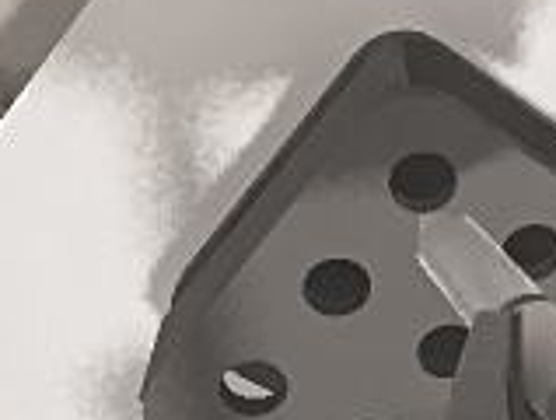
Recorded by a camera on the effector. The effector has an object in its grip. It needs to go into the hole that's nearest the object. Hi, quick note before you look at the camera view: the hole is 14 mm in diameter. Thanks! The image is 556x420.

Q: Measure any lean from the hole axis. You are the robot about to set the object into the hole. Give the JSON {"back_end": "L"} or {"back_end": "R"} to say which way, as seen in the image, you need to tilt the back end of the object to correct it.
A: {"back_end": "L"}

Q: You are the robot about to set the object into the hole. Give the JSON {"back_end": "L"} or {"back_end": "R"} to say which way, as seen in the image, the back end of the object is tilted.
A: {"back_end": "R"}

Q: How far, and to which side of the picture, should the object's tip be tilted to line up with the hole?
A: 17° to the right
